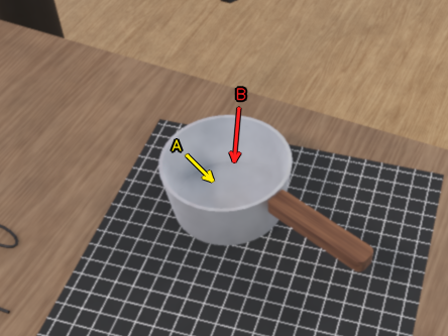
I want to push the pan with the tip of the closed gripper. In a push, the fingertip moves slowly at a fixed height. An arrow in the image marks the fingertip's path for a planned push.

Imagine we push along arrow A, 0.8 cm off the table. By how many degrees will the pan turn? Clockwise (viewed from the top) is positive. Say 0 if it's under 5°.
0
